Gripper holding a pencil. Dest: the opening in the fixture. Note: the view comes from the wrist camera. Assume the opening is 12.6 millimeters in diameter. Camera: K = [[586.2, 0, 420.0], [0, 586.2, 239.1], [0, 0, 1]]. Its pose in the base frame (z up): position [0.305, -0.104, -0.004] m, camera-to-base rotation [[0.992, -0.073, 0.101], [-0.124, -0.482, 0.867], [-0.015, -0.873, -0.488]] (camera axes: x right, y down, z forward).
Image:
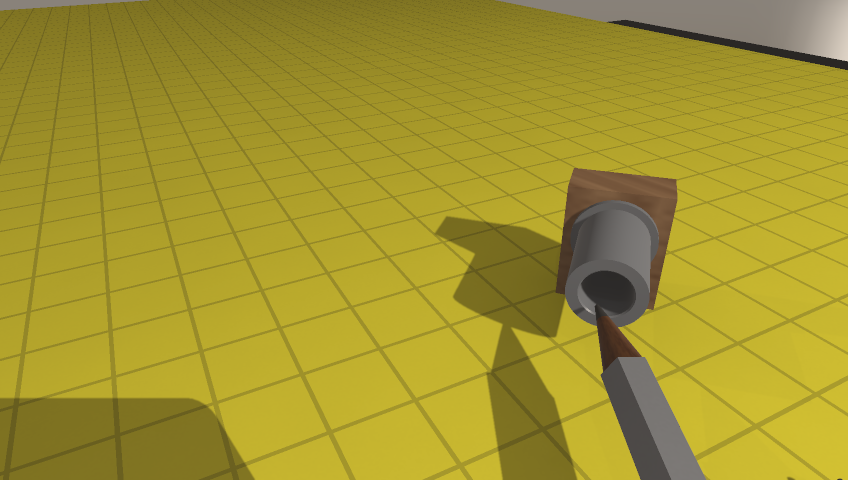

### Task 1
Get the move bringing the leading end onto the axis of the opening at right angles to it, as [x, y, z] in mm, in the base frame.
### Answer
[1.5, -0.7, 2.6]
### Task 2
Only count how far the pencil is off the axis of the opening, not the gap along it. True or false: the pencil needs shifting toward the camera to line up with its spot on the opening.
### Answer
True
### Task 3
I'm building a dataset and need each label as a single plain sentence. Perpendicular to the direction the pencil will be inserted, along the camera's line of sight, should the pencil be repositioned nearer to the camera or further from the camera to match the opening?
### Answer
It should be repositioned nearer to the camera.
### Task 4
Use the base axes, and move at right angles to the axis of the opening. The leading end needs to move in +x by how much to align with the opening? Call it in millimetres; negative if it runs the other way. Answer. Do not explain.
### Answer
1.5
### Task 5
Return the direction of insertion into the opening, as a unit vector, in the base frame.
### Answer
[0.45, 0.89, 0.00]
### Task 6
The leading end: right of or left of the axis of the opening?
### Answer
left
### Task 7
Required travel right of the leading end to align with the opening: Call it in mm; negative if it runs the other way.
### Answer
1.7
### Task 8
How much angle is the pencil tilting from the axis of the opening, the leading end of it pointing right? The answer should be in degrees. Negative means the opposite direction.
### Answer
-19
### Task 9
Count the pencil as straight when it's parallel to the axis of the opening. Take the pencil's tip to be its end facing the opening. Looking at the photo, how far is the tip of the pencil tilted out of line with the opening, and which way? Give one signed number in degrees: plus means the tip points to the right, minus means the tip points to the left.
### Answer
-19°
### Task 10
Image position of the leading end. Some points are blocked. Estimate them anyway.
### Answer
(596, 306)
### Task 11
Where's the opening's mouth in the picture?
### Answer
(606, 294)
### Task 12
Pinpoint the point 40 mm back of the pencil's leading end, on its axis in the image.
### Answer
(655, 439)
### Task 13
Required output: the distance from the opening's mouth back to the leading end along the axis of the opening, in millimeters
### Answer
1.7 mm
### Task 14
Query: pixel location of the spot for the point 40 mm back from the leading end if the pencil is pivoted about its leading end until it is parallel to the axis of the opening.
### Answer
(578, 429)
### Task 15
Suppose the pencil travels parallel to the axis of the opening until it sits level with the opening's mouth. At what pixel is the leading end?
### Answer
(597, 302)
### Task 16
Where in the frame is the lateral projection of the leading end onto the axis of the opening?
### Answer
(605, 298)
